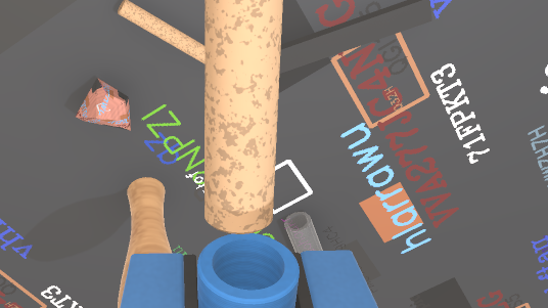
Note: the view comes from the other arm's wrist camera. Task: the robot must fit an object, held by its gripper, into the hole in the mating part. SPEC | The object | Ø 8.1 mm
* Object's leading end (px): (238,219)
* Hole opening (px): (248,263)
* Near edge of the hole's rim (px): (247,289)
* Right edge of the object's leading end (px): (268,220)
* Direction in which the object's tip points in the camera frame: [0.01, 0.94, 0.34]
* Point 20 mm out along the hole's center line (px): (258,119)

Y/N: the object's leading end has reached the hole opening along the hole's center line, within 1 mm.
No
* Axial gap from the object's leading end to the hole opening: 0.0058 m

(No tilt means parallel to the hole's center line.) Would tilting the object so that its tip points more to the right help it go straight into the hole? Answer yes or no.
no

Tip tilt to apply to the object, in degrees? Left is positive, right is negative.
+2°

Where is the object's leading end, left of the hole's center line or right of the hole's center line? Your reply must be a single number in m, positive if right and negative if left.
-0.0015

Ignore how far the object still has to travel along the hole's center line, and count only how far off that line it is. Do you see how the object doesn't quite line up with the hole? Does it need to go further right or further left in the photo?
It needs to go further right.

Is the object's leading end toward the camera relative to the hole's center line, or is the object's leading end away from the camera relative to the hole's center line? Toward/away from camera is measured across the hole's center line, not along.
Away

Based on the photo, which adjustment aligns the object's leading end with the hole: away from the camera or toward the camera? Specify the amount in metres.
Toward, 0.0011 m

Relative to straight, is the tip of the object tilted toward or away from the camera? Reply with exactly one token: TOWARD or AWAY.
TOWARD

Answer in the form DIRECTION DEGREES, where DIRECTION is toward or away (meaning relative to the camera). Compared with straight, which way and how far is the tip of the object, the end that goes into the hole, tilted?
toward 10
